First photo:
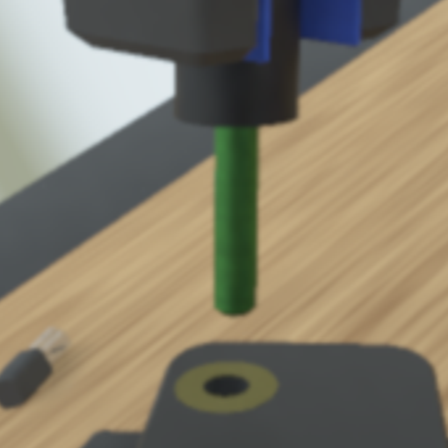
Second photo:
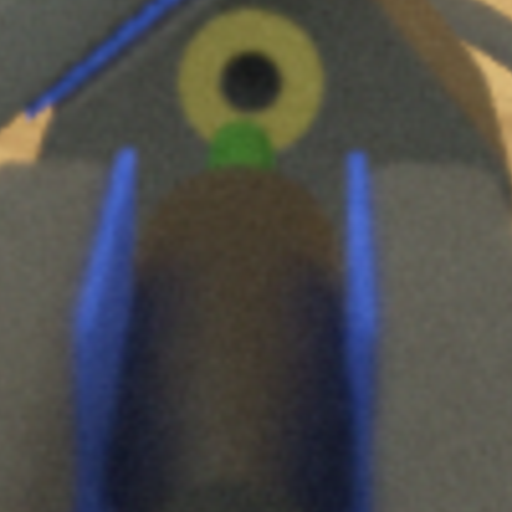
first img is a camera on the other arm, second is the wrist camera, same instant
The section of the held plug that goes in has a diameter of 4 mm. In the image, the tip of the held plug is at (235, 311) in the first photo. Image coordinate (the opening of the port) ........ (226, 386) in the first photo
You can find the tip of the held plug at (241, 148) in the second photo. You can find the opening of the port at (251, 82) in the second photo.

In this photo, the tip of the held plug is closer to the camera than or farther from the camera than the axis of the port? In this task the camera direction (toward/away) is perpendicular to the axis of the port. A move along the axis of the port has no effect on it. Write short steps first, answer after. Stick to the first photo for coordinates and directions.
The first photo: tip at (235, 311), port at (226, 386)
The second photo: tip at (241, 148), port at (251, 82)
Let g be the gap along the axis, d the offset away from the first photo's camera, and s the offset to the right in the first photo
s ≈ 0.8 mm
In the first photo it looks 6.4 mm out along the axis: 0.89 g + 0.46 d = 6.4
In the second photo it looks 3.9 mm out along the axis: 0.32 g - 0.72 d + 0.61 s = 3.9
Solving: g = 7.8 mm, d = -1.3 mm
=> closer
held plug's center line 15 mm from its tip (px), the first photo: (236, 148)
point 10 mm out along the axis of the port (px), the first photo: (227, 283)
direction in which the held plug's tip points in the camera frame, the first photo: [-0.02, 0.99, 0.12]
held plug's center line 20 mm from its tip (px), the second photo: (237, 284)
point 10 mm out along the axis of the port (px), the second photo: (245, 138)
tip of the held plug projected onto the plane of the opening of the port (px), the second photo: (245, 103)
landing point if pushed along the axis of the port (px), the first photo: (234, 392)
